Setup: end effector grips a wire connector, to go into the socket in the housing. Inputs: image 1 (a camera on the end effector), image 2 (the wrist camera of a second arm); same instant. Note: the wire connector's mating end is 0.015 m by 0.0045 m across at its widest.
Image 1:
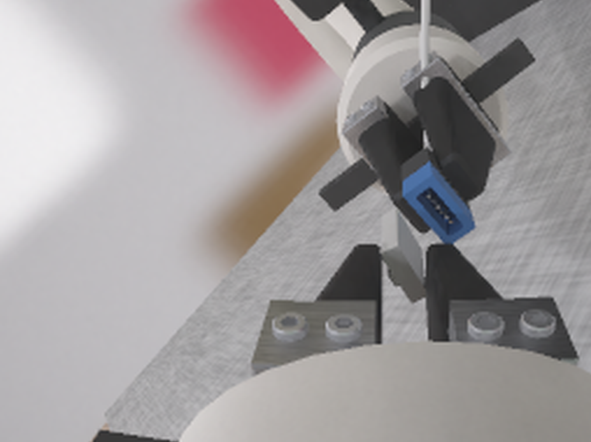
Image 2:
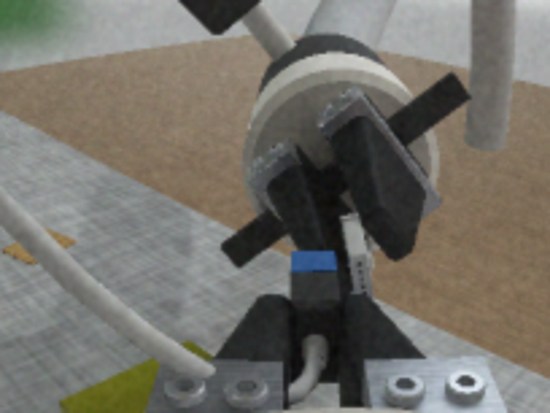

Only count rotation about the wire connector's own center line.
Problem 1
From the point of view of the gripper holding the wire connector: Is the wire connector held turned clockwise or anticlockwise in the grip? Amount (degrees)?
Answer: Anticlockwise, 28°

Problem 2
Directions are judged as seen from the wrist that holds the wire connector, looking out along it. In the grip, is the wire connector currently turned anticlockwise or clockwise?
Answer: Anticlockwise

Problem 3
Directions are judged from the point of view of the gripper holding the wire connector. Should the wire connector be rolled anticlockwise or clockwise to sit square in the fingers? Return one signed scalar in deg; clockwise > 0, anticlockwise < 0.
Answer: +28
